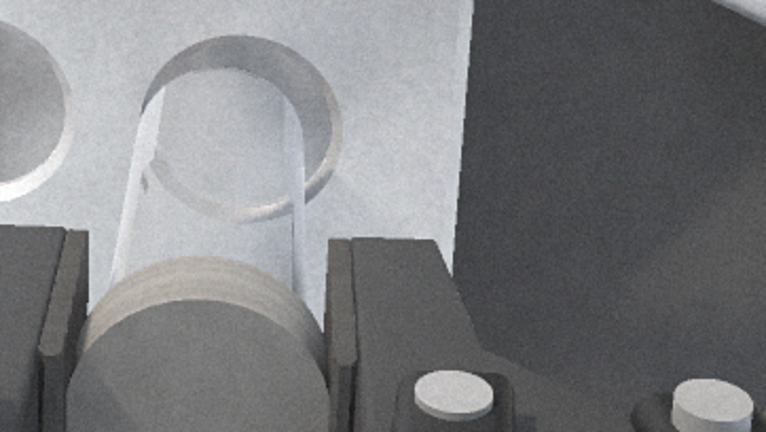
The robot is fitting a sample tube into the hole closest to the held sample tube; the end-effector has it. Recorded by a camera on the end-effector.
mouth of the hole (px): (241, 130)
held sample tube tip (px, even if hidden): (220, 139)
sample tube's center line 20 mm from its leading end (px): (211, 248)
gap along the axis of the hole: 2 mm
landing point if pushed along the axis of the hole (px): (223, 130)
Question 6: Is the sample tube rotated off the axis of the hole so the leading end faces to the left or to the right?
left
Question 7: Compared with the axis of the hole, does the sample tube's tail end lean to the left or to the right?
right
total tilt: 4.8°
